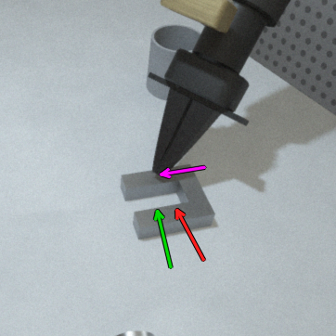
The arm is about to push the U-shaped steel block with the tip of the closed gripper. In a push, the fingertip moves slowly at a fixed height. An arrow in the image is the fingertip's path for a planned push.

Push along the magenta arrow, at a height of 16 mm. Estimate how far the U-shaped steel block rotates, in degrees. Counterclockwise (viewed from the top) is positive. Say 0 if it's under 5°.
30
